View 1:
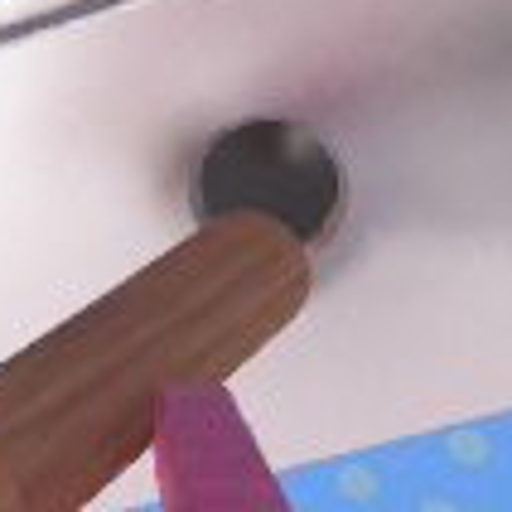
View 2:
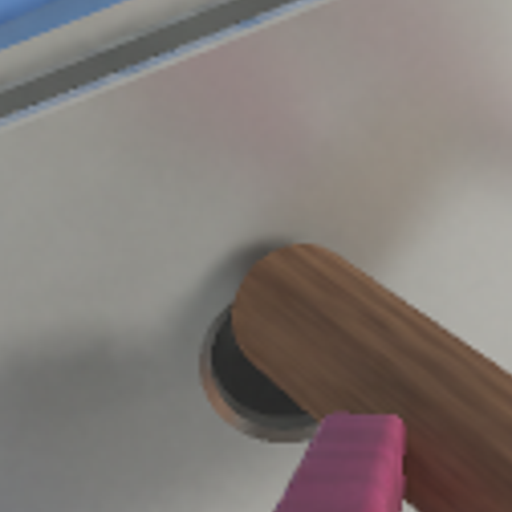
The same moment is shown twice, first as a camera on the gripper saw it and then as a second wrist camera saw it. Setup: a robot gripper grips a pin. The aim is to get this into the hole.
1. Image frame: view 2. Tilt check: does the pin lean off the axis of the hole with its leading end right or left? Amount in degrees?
20 deg left
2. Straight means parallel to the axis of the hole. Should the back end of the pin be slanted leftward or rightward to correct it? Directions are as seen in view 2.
It should be slanted leftward.
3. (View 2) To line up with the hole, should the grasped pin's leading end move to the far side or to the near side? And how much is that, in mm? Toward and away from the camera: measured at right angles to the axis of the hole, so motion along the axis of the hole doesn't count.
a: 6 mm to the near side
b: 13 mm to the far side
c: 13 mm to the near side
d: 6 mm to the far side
d
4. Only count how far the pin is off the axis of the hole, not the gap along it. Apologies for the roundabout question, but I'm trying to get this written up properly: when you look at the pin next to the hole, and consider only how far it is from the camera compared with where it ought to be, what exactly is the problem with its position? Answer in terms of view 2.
It's too close to the camera
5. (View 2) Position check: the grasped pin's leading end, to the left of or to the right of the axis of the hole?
right
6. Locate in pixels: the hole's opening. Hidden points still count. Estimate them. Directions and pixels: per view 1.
(268, 191)
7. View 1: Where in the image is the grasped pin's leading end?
(256, 267)
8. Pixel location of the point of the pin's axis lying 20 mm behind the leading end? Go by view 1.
(163, 339)
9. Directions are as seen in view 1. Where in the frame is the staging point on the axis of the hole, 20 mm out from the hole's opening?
(261, 263)
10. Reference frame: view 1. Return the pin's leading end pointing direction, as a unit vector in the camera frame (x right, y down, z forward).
[0.50, -0.38, 0.78]
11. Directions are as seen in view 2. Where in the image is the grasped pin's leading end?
(292, 306)
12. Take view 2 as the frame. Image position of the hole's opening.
(286, 365)
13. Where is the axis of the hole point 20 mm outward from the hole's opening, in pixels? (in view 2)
(295, 462)
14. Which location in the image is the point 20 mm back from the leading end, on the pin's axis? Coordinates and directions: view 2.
(393, 386)
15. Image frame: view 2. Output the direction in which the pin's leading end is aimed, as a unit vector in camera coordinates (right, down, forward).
[-0.50, -0.37, 0.78]
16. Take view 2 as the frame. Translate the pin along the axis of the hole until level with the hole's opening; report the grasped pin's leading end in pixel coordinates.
(290, 295)
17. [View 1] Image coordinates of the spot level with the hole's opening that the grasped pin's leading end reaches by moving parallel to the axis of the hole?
(257, 257)
